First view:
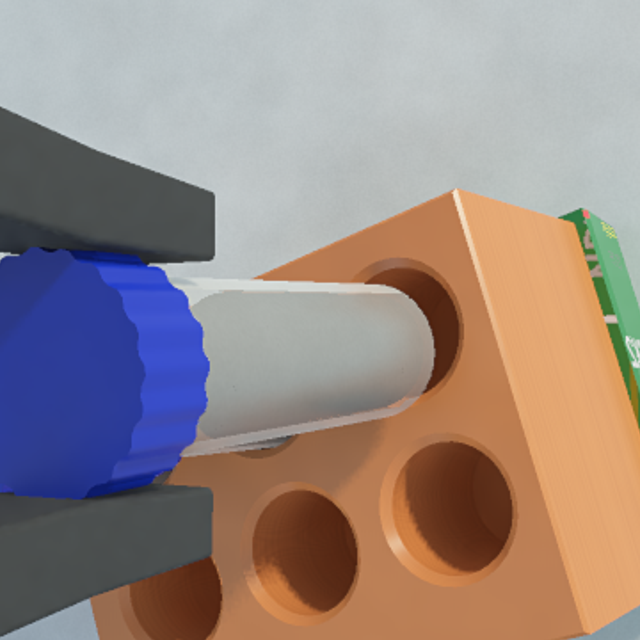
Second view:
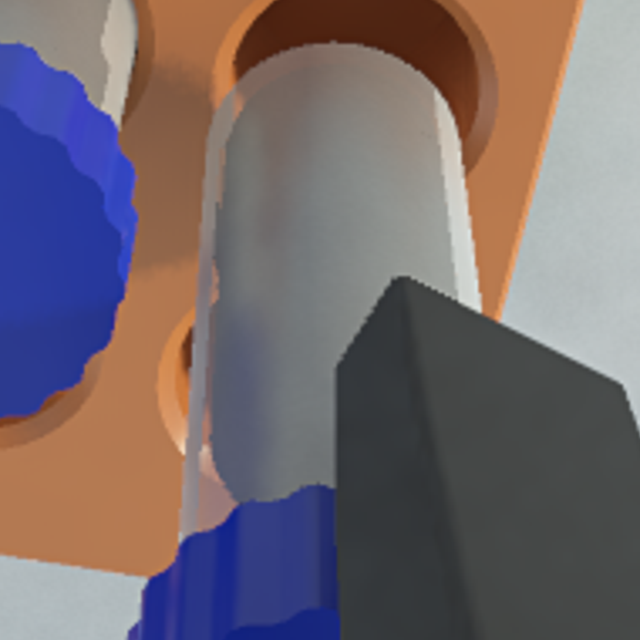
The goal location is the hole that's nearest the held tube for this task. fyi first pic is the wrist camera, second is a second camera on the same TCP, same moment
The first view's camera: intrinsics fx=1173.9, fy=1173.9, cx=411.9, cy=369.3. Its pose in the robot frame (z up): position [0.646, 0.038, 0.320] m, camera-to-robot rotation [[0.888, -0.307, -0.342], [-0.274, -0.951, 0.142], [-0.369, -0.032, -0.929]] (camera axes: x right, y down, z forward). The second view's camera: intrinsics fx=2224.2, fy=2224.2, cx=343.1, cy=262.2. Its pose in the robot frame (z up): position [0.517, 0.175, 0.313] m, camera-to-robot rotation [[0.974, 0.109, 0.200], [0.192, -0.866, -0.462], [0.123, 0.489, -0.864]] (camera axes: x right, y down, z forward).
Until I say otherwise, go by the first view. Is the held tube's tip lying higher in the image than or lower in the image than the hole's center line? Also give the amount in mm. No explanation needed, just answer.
Lower, 3.8 mm

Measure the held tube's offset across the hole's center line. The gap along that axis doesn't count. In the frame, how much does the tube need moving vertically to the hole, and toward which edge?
3.8 mm, toward the top edge

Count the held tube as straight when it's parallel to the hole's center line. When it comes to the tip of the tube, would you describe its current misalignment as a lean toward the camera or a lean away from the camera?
Away

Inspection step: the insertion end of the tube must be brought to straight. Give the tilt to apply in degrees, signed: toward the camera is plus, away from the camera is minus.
2°

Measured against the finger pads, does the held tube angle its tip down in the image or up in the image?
Up

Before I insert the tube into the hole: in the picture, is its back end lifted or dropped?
Dropped
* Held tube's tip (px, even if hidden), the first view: x=376, y=351
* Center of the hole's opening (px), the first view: x=395, y=333
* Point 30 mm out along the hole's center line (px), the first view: x=315, y=329
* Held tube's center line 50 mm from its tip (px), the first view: x=230, y=362
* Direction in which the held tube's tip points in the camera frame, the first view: [0.44, -0.05, 0.90]
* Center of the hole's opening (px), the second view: x=354, y=98
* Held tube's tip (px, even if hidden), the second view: x=333, y=152
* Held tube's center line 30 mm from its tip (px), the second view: x=337, y=307
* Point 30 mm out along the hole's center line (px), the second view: x=357, y=227
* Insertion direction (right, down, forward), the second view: [0.00, -0.47, 0.88]
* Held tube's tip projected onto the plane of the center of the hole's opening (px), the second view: x=332, y=124
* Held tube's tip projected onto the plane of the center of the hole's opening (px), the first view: x=393, y=351
